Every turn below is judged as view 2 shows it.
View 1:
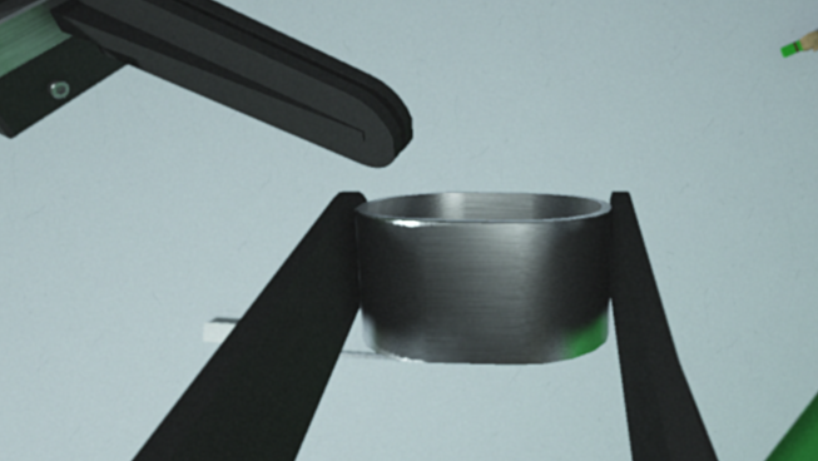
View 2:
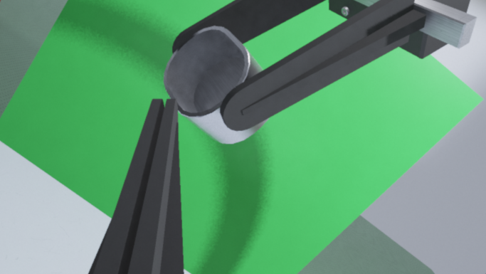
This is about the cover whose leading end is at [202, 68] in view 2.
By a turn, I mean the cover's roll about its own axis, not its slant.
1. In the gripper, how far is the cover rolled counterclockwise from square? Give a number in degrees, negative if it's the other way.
-3
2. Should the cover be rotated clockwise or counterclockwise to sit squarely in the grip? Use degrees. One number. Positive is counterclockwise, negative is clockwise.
3
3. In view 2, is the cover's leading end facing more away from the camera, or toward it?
toward
